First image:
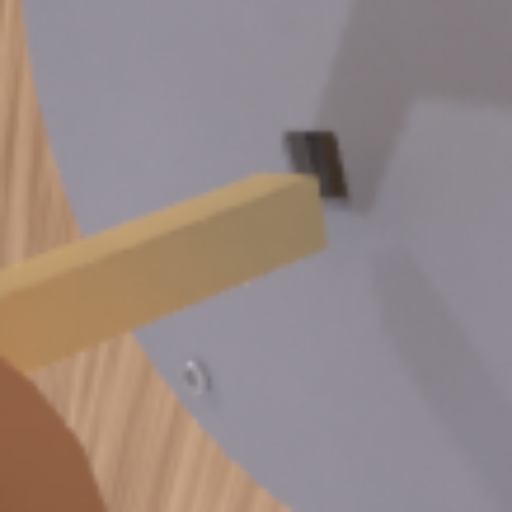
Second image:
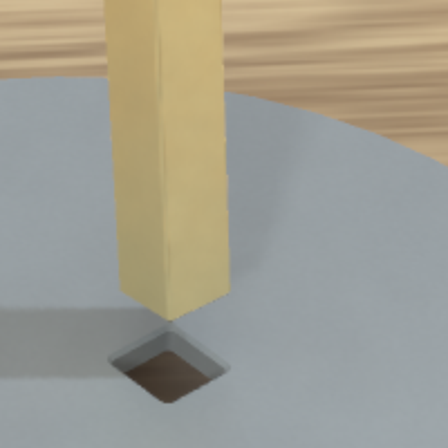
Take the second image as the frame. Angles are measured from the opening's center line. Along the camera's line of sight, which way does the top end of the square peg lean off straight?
Away from the camera
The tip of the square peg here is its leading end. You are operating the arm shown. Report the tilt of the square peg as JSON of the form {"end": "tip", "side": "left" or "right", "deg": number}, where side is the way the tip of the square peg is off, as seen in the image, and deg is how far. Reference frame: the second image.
{"end": "tip", "side": "right", "deg": 6}
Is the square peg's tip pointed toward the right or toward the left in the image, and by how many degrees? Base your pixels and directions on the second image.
Toward the right, 6°
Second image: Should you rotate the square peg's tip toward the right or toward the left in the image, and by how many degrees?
Toward the left, 6°
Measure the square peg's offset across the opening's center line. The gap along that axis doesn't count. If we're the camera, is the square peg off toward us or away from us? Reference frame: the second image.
away from us
